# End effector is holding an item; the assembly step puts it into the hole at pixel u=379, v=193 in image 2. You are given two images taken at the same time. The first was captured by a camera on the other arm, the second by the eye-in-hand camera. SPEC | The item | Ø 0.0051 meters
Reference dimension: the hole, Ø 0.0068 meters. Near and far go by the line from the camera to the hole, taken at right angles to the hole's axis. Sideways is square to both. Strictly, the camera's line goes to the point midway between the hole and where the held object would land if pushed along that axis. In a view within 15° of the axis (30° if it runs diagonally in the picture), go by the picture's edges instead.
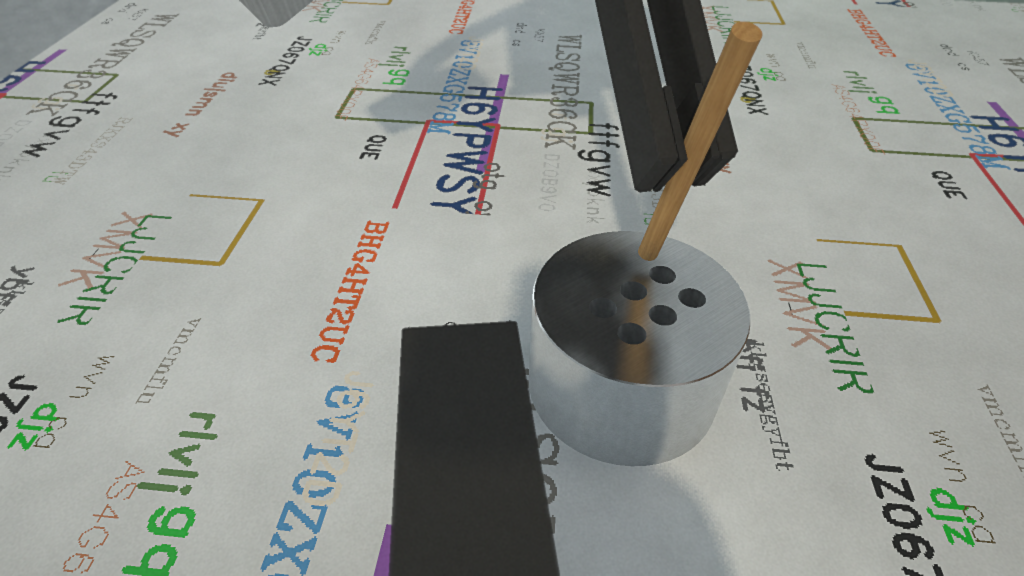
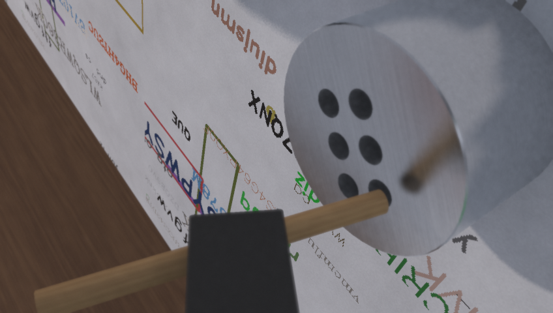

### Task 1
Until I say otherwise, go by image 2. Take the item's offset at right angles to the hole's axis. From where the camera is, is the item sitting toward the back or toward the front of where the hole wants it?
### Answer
front
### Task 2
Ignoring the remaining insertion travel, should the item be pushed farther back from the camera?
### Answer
Yes.
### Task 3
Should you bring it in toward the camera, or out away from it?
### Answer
Out away from it
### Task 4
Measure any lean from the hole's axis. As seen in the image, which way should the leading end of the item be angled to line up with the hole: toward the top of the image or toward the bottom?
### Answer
top
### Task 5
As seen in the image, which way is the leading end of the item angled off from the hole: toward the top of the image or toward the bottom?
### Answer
bottom
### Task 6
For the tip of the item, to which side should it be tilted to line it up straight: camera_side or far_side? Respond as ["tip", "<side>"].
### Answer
["tip", "far_side"]
